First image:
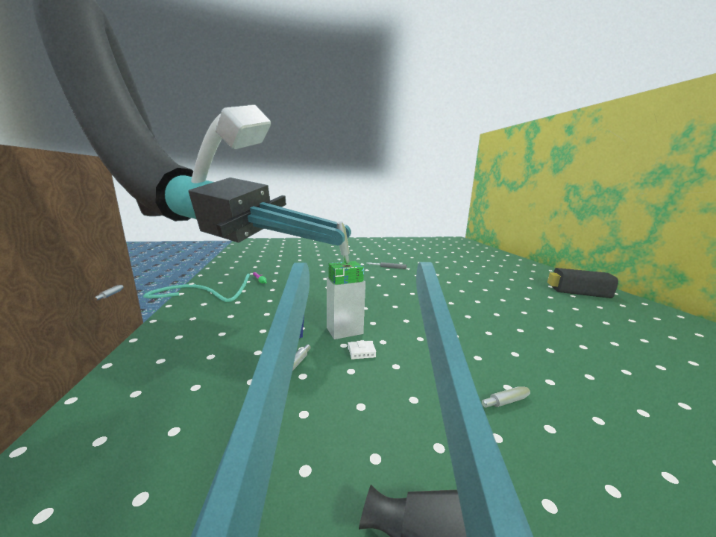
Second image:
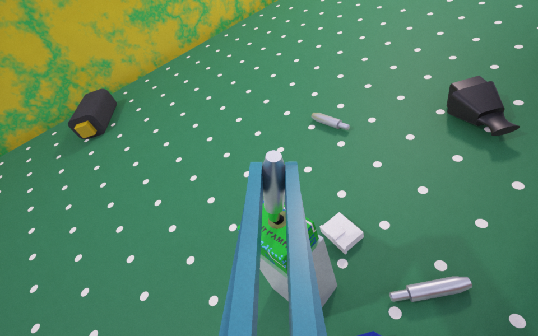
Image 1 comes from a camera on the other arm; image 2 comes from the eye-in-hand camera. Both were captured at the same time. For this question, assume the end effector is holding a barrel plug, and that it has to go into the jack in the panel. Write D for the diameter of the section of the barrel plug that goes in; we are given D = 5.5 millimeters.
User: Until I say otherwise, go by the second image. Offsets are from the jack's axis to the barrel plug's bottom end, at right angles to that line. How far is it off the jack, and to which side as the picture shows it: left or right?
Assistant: 1.6 mm to the left
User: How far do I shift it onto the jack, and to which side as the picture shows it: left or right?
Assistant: 1.6 mm to the right
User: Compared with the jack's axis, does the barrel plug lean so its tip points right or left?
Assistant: left
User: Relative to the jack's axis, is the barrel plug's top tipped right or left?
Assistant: right
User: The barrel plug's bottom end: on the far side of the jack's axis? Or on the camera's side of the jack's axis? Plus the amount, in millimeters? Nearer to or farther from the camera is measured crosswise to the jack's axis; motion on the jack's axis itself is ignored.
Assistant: camera's side, 0.4 mm
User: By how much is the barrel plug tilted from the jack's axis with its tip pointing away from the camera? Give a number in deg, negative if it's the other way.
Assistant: 8.8
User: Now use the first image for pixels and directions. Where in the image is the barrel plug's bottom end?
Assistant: (346, 262)
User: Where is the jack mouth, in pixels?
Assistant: (347, 266)
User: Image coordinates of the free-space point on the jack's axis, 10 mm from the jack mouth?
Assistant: (347, 256)
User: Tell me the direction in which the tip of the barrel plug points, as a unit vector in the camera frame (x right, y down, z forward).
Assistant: [0.14, 0.87, 0.48]
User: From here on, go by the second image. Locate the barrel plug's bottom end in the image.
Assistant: (274, 218)
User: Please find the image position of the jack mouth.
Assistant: (278, 219)
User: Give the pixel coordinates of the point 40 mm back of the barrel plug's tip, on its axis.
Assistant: (273, 164)
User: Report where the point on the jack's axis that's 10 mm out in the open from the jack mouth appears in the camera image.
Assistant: (273, 207)
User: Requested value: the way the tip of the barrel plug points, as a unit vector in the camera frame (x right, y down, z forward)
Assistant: [0.02, 0.65, 0.76]
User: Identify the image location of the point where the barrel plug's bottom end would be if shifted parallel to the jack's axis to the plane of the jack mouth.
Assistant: (275, 221)
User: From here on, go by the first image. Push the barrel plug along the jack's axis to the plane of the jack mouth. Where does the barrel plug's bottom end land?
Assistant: (346, 265)
